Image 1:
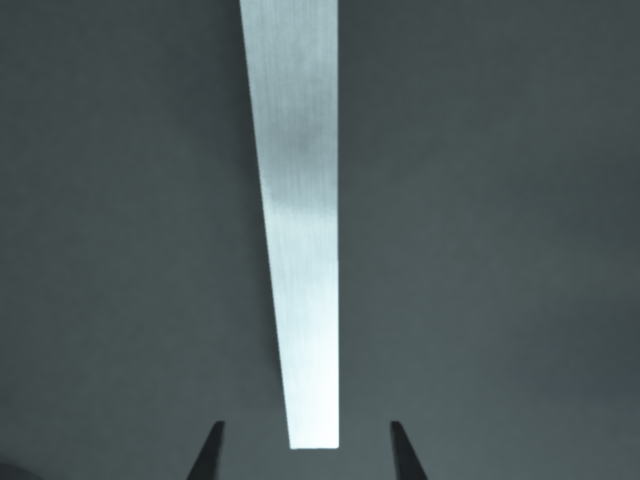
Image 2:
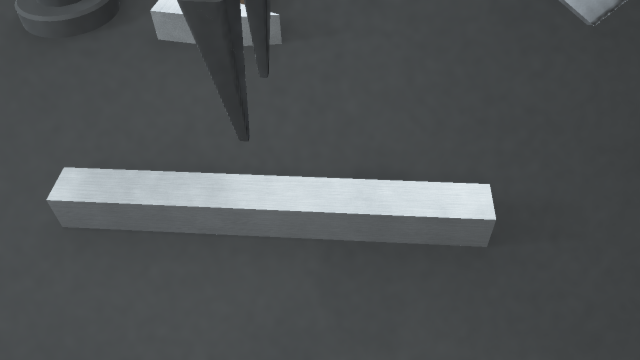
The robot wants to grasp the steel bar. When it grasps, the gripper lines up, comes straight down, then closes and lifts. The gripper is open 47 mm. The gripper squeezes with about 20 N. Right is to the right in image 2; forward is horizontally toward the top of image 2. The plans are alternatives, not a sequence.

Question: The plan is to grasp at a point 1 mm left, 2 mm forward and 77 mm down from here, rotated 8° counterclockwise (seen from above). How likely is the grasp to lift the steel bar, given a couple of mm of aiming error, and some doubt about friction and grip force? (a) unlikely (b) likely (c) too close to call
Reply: c

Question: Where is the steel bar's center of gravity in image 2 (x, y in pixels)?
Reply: (270, 206)

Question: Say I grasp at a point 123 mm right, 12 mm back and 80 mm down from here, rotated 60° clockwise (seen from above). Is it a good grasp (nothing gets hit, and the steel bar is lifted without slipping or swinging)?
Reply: No

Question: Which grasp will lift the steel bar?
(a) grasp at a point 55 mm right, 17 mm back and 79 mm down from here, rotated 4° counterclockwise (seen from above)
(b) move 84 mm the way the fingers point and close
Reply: (b)

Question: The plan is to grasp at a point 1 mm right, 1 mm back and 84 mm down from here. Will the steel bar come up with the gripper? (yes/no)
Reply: yes
